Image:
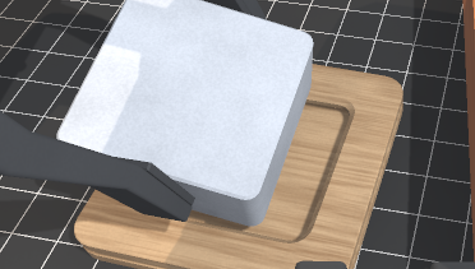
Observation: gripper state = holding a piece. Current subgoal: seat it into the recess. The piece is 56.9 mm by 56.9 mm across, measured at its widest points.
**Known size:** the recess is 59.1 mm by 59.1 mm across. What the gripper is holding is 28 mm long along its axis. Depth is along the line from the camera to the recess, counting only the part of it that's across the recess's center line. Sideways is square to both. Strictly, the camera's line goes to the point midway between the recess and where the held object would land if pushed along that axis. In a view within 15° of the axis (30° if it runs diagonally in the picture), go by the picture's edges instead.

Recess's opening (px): (247, 151)
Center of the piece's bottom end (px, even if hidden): (205, 126)
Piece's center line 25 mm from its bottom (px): (194, 90)
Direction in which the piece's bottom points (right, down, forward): [-0.15, 0.35, 0.93]
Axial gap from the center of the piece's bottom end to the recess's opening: 13 mm
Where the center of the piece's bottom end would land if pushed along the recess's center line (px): (214, 150)
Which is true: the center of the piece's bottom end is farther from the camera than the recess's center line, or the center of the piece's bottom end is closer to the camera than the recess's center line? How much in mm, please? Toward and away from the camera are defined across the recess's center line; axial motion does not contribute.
Farther, 5 mm
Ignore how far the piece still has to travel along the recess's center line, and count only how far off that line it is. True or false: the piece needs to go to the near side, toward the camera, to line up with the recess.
True
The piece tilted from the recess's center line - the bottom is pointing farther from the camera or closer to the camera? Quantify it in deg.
Farther, 18 degrees
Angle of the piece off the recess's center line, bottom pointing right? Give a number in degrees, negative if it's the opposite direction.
-2
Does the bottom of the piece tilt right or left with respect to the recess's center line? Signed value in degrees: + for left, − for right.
2
